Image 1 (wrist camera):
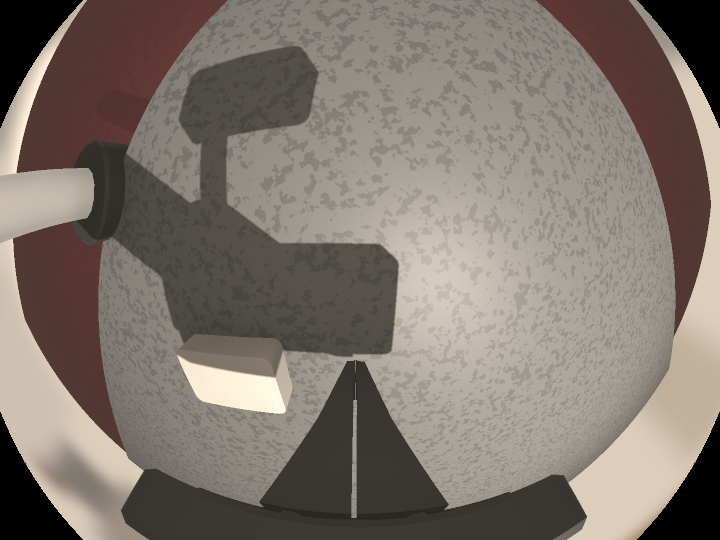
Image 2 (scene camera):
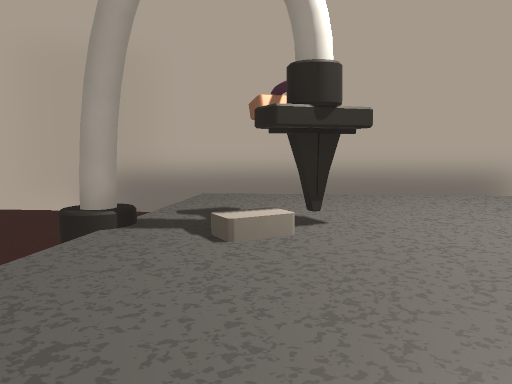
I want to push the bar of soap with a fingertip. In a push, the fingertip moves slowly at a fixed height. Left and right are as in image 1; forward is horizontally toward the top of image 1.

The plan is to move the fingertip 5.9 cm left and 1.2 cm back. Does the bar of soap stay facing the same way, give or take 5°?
Yes.

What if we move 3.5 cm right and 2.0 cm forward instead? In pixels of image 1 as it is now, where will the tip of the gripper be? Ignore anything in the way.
(416, 340)

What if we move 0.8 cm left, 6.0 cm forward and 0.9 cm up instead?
(338, 278)

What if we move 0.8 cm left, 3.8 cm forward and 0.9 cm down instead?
(340, 305)
